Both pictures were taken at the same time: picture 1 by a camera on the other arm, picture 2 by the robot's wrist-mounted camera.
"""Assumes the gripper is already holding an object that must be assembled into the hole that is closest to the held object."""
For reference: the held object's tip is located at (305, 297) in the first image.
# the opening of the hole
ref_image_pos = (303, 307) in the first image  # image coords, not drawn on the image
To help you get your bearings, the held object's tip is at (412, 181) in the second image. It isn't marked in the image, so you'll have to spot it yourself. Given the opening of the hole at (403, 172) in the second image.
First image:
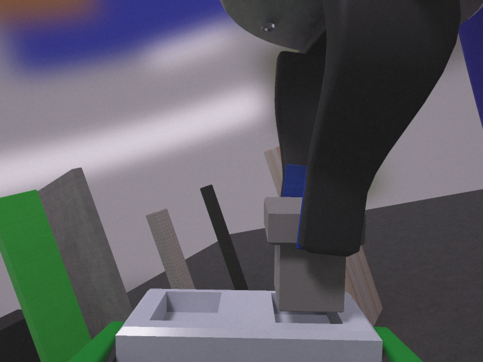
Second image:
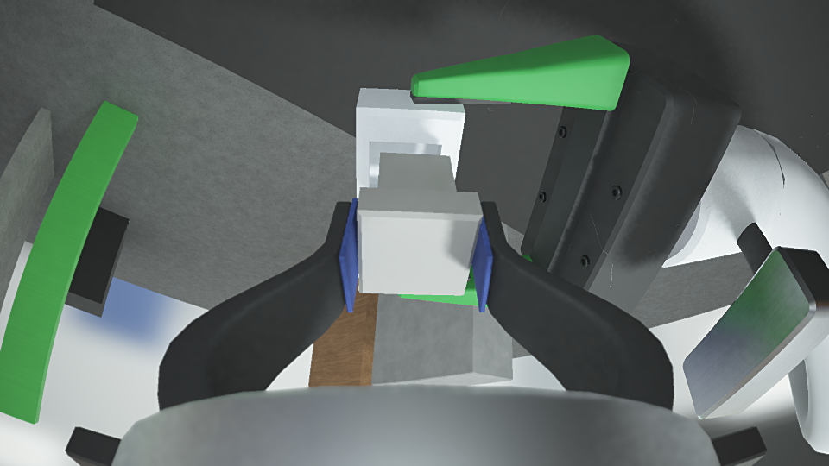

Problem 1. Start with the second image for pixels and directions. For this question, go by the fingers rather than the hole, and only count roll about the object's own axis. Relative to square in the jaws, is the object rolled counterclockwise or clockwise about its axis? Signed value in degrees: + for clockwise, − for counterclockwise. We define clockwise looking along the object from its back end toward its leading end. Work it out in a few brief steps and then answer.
Across its leading end, its midline runs from (380, 180) to (444, 182)
Square in the fingers, that would run from (380, 182) to (444, 180)
So it's rolled about 4° clockwise
So: 4

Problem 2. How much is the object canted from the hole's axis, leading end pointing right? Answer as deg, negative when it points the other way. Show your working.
Leading end at (412, 181)
30 mm back along its center line: (415, 253)
If it were straight, that would be at (415, 253)
The difference has a component of 0.1 px right
At about 4.17 px/mm, that's 0.1 / 4.17 = 0.0 mm
Its back end leans asin(0.0 / 30) = 0° that way
So: 0

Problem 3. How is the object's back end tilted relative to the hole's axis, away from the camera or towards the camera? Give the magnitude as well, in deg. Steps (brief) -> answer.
Leading end at (412, 181)
30 mm back along its center line: (415, 253)
If it were straight, that would be at (415, 253)
The difference has a component of 0.1 px towards the camera
At about 2.94 px/mm, that's 0.1 / 2.94 = 0.0 mm
Its back end leans asin(0.0 / 30) = 0° that way
So: 0°

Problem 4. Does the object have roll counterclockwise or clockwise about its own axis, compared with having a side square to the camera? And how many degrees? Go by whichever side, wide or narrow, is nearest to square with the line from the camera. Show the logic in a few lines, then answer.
Across its leading end, its midline runs from (380, 180) to (444, 182)
Square to the camera, that would run from (380, 182) to (444, 180)
So it's rolled about 6° clockwise
So: clockwise, 6°

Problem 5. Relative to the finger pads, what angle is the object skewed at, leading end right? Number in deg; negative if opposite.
-2
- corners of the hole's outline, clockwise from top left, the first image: (271, 293), (327, 294), (343, 324), (275, 322)
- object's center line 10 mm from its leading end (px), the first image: (306, 268)
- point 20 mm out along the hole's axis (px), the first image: (305, 250)
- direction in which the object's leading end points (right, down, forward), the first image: [-0.01, 1.00, 0.09]
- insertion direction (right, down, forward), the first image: [-0.01, 1.00, 0.09]
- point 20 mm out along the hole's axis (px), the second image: (404, 214)
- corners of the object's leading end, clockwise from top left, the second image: (381, 152), (448, 156), (440, 207), (380, 205)
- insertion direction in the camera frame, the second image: [-0.03, -0.68, 0.74]
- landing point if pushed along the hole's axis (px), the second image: (412, 172)
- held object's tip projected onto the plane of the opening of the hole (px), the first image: (305, 310)
